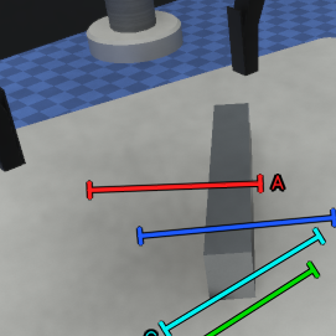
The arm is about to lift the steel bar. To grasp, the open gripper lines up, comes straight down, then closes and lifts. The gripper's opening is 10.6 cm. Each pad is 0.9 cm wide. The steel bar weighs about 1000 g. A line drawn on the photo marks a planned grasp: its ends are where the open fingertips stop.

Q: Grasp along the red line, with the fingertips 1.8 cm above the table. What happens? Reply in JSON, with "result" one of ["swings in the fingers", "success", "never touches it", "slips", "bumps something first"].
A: {"result": "success"}
